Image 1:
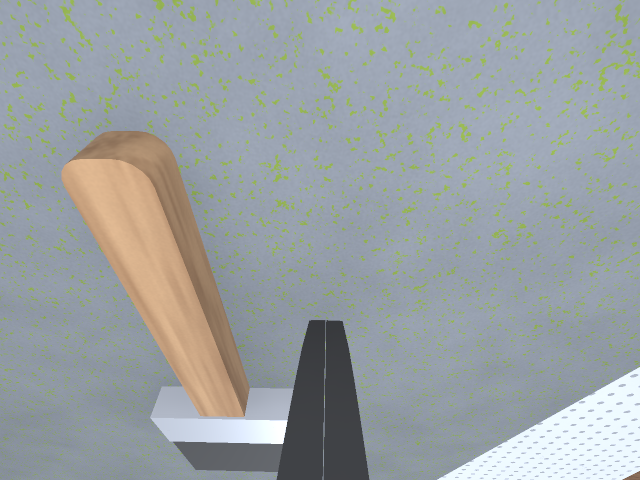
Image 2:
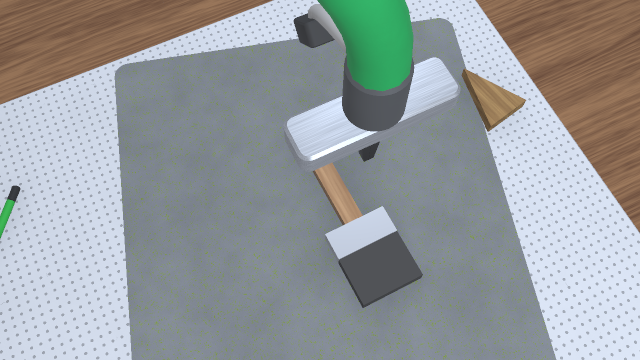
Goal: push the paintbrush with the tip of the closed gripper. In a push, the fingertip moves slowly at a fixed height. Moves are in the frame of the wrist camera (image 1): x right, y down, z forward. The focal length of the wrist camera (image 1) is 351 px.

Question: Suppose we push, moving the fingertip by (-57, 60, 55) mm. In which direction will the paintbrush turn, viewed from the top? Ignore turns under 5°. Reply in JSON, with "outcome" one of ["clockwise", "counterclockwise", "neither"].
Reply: {"outcome": "neither"}
